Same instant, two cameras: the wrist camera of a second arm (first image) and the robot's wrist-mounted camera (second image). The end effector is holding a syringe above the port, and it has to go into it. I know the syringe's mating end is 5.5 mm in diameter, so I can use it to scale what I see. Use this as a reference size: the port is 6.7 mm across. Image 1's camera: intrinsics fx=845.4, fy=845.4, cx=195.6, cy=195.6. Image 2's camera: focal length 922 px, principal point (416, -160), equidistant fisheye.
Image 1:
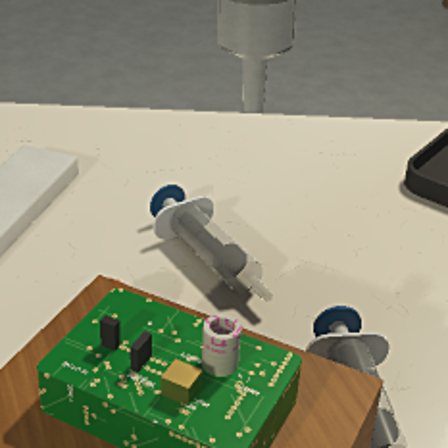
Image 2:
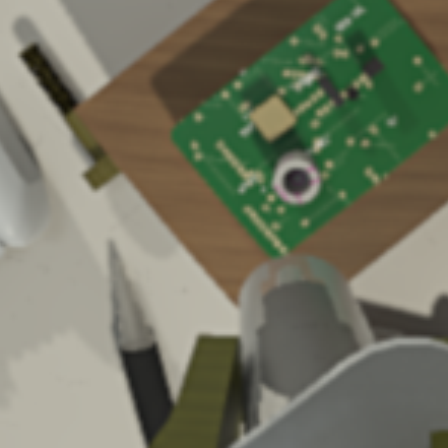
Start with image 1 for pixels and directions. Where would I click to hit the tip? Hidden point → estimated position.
(253, 109)
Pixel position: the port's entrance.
(222, 326)
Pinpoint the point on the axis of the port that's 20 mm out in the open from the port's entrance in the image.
(226, 265)
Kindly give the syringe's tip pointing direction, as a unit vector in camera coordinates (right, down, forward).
[0.00, 0.88, 0.48]
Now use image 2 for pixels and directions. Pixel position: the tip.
(290, 278)
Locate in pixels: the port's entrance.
(296, 181)
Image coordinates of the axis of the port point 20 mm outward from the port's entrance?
(295, 199)
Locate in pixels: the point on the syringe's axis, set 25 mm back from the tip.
(302, 330)
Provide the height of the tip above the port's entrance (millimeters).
62.7 mm
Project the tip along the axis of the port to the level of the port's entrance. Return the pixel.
(294, 199)
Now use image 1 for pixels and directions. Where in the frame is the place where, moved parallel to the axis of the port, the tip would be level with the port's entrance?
(237, 323)
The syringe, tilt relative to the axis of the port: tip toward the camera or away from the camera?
Toward
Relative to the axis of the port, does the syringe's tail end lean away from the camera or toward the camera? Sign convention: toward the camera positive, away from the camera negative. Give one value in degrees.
-4
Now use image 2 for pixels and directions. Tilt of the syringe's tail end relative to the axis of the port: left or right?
Right
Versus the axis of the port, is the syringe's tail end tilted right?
Yes
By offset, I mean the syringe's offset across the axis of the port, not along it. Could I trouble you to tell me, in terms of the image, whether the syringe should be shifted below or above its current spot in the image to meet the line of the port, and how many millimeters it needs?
Above, 4.2 mm
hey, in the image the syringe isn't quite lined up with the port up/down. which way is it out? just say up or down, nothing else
down
